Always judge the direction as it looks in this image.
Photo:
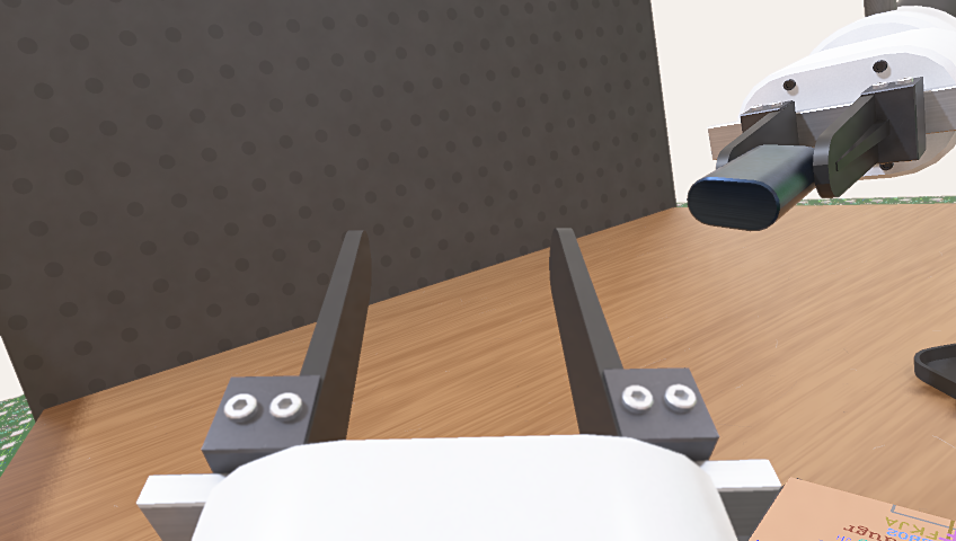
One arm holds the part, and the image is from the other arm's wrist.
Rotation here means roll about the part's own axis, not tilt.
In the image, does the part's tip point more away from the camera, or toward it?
Toward

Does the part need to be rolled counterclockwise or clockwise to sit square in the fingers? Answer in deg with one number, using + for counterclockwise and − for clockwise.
10
